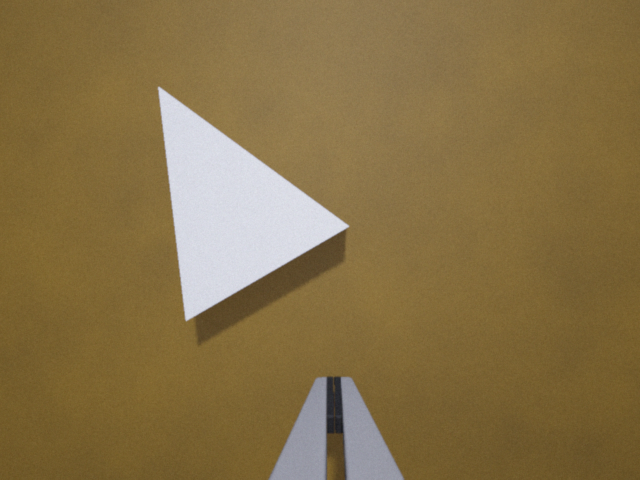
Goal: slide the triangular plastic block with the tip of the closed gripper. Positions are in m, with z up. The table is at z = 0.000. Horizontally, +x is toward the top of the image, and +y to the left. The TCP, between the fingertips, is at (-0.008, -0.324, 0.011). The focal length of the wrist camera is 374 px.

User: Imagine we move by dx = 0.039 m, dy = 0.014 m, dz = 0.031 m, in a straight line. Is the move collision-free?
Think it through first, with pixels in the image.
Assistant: Path of the gripper's tip: (333, 383) to (273, 262)
Height above the table: 0.011 m to 0.042 m
Nothing is in the way.
Answer: Yes

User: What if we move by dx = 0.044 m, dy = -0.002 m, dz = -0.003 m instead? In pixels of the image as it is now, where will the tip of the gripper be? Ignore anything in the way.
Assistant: (341, 238)

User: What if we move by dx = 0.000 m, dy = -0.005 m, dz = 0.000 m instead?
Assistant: (350, 383)
